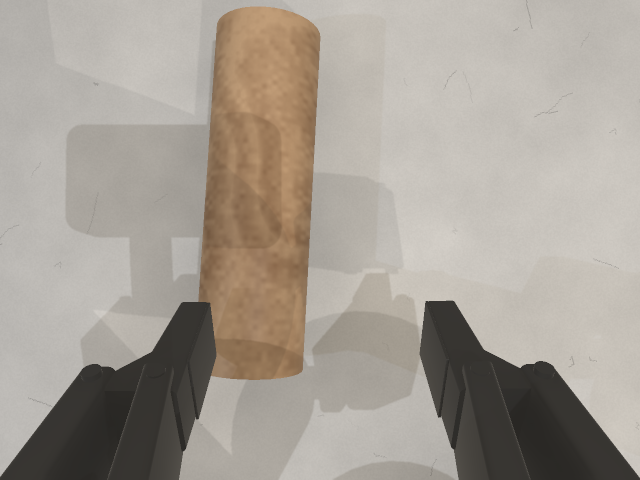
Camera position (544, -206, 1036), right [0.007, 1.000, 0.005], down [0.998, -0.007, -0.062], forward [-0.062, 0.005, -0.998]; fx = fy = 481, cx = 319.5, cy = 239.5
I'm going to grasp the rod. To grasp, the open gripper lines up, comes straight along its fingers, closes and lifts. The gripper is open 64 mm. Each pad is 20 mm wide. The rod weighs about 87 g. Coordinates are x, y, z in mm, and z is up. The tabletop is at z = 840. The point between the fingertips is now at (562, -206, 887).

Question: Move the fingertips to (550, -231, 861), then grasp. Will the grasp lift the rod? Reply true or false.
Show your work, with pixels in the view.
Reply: Open fingertips: (159, 287) and (336, 286)
Their height above the table: 21 mm
Way in: clear.
The fingers overlap it by 26 mm from their tips.
Width at the pads: 38 mm
Once gripped, the pads press on it about 5° from head-on.
Weight: about 87 g
Center of mass: (259, 197)
The pads can hold that.
Answer: true
